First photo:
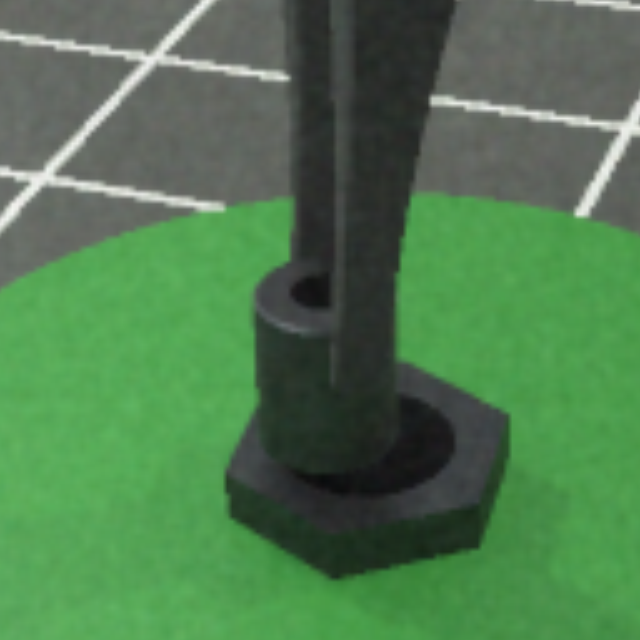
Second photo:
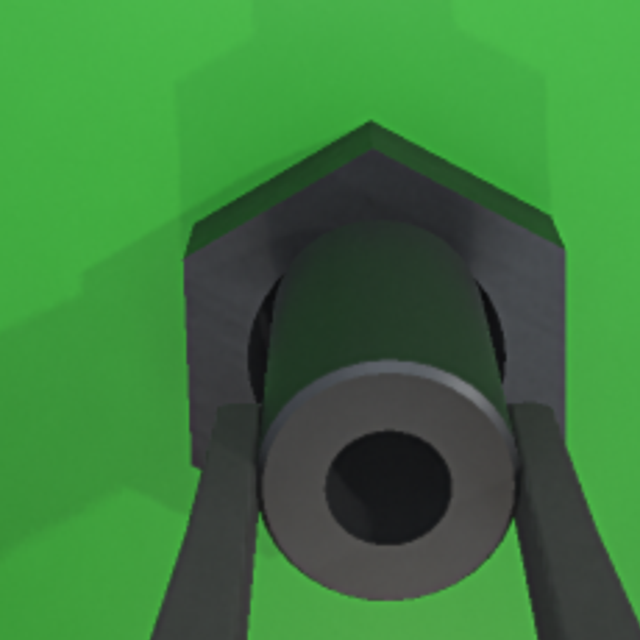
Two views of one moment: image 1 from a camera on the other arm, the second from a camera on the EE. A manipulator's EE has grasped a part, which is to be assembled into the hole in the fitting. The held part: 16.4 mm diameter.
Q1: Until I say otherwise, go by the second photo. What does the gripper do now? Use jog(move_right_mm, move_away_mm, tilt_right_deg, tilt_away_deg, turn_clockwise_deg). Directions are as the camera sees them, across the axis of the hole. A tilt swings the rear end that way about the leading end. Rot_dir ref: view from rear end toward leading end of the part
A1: jog(-0.3, 4.9, 0, -2, 0)
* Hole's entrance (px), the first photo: (368,442)
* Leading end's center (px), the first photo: (327,431)
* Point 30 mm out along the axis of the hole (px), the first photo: (357,225)
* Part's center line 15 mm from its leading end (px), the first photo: (325,324)
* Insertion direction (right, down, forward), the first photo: [0.02, 0.79, 0.61]
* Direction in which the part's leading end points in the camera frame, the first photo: [-0.01, 0.80, 0.61]
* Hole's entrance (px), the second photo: (376,359)
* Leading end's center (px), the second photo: (378,318)
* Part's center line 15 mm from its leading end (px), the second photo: (385,442)
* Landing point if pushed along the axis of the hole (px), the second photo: (377,301)
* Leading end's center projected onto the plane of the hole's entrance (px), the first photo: (328,450)

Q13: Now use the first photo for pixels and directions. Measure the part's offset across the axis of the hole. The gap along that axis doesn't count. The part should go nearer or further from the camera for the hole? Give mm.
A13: Further, 1.0 mm.

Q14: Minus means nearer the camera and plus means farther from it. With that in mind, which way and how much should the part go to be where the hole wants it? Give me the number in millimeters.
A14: +1.0 mm
